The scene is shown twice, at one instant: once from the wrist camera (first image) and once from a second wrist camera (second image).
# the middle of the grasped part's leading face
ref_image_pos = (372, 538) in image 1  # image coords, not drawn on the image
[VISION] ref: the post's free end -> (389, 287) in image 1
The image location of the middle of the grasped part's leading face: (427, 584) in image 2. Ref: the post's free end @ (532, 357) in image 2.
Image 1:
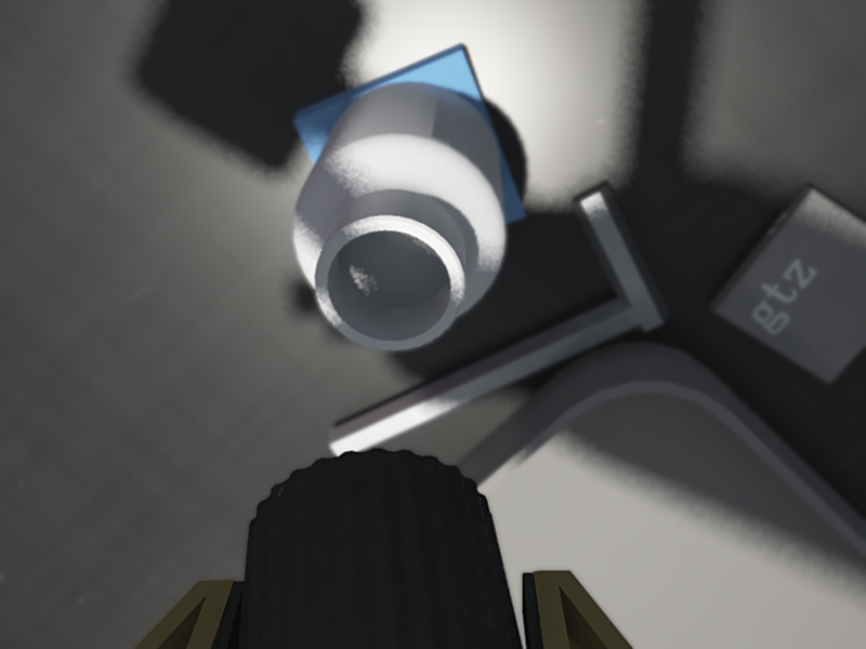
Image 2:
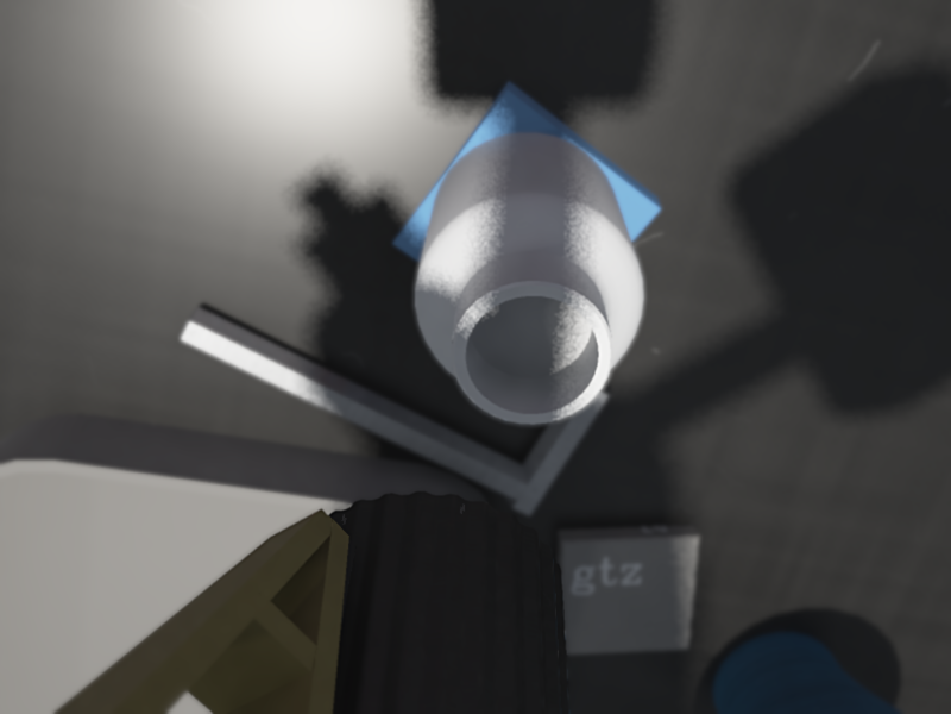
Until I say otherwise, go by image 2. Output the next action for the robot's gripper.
Swing the grasped part's rear end 11° closer to the camera, pivoting on its leading end. Shift the grasped part 12.3 mm right and 8.8 mm closer to the camera. Then guide it straight on.
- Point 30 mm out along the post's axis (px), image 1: (367, 396)
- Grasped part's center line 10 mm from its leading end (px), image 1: (377, 606)
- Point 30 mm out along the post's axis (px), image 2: (538, 477)
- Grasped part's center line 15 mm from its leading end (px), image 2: (417, 708)
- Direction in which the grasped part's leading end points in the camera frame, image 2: [0.03, -0.62, 0.78]
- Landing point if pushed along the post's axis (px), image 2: (447, 406)
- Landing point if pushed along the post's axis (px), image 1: (397, 369)
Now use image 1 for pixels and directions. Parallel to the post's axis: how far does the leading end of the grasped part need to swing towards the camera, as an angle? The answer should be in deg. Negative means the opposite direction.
-4
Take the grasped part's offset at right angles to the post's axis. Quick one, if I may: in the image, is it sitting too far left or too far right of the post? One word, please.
right
